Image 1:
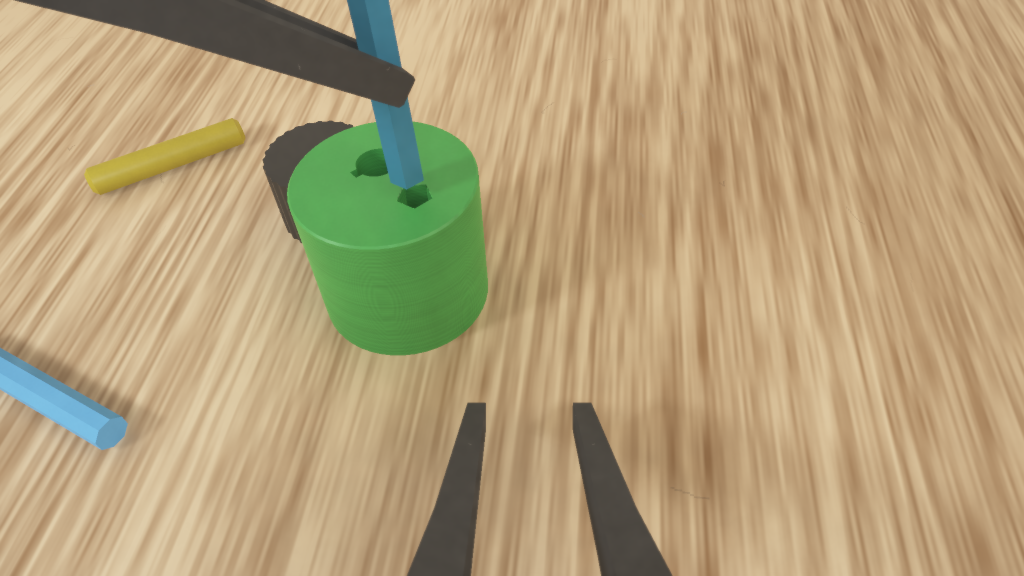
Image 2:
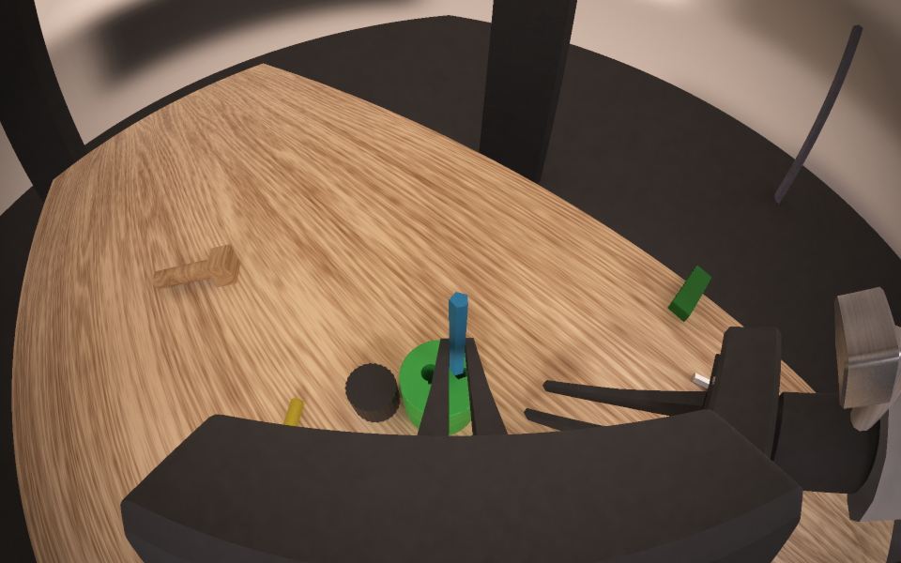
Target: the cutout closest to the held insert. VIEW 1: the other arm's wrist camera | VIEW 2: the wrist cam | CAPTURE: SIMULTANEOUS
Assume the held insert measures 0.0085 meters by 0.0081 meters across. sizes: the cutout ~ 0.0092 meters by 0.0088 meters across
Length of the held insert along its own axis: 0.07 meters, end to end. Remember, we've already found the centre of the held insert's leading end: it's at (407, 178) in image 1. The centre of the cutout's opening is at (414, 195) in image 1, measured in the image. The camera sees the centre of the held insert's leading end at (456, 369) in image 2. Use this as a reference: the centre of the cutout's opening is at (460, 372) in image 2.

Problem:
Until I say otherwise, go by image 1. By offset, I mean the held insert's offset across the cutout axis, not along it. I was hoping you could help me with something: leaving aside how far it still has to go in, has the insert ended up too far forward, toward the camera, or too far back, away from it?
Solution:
back
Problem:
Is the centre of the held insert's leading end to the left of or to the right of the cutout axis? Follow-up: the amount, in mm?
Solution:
left, 1 mm
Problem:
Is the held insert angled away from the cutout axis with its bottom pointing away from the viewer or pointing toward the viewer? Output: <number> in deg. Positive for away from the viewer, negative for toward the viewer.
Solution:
-2
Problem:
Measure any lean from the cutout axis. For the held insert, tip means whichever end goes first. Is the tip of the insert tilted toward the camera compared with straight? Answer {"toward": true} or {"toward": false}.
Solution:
{"toward": true}
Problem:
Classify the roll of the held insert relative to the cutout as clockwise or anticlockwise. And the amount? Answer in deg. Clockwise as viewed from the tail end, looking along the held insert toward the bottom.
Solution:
clockwise, 2°
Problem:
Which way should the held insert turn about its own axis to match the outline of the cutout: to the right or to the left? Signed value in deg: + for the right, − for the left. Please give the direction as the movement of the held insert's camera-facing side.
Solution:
2
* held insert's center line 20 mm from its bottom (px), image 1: (393, 113)
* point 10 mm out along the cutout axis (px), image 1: (409, 165)
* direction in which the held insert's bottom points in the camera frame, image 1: [0.05, 0.66, 0.75]
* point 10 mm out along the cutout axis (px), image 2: (461, 365)
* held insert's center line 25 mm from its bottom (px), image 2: (457, 349)
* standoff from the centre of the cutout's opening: 4 mm
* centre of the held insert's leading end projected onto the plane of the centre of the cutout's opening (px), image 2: (456, 372)
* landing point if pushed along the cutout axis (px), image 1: (410, 190)
